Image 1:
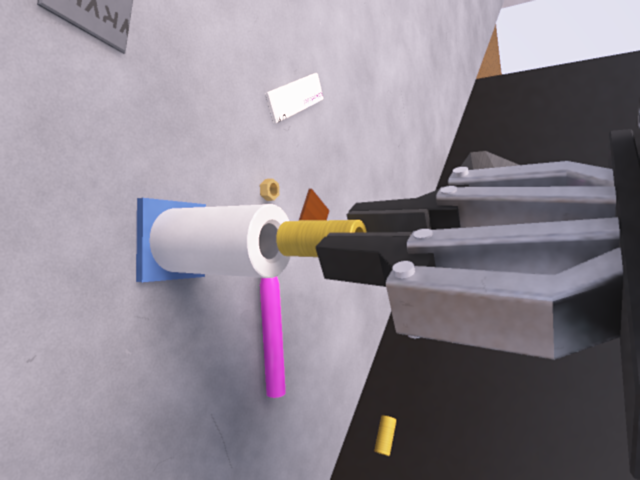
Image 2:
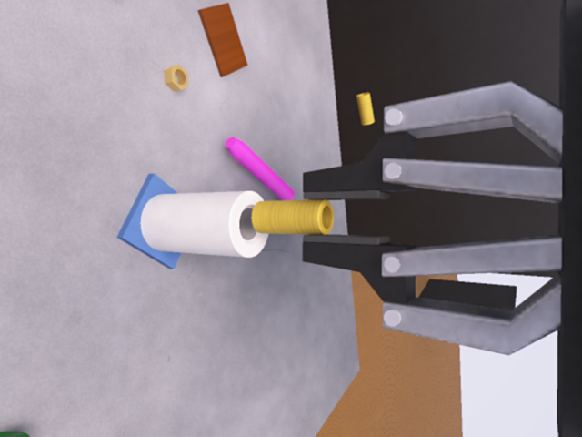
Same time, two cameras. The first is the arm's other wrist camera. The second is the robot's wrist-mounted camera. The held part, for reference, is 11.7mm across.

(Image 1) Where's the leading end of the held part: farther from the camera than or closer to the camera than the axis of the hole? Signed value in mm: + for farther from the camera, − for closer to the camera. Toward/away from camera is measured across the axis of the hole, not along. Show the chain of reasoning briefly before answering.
Image 1: tip at (287, 238), hole at (272, 241)
Image 2: tip at (261, 217), hole at (251, 224)
Let g be the gap along the axis, d the offset away from image 1's camera, and s the offset downward in image 1
s ≈ -0.9 mm
In image 1 it looks 4.7 mm out along the axis: 0.79 g + 0.61 d = 4.7
In image 2 it looks -2.6 mm across the axis (down is positive): -0.88 d + 0.47 s = -2.6
Solving: g = 4.0 mm, d = 2.5 mm
=> +2.5

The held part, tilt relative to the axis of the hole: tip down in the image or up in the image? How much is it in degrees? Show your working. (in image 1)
Tip at (287, 238)
10 mm back along its center line: (312, 238)
If it were straight, that would be at (312, 238)
The difference has a component of 0.1 px down in the image
At about 3.13 px/mm, that's 0.1 / 3.13 = 0.0 mm
Its tail end leans asin(0.0 / 10) = 0° that way
=> 0°

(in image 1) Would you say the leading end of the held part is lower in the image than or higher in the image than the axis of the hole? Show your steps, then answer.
Tip at (287, 238), hole at (272, 241)
Gap along the axis ≈ 4.1 mm
Pushed straight in, it lands at (277, 238)
Its miss has a component of 2.8 px up in the image
Scale that way ≈ 3.0 px/mm
Offset = 2.8 / 3.0 = 0.9 mm
=> higher

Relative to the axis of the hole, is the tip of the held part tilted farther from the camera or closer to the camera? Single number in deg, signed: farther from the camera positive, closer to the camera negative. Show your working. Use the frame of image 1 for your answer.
If it were straight, the held part would be seen about 54° from end-on
It's seen about 55° from end-on
Its tail end leans 55 - 54 = 1° farther from the camera, so its tip points closer to the camera
=> -1
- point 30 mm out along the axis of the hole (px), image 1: (353, 242)
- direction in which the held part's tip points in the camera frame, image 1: [-0.86, -0.01, 0.51]
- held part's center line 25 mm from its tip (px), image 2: (322, 217)
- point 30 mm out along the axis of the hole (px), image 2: (324, 225)
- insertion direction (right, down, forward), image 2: [-0.85, -0.01, 0.52]
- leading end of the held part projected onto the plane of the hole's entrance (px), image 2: (252, 217)
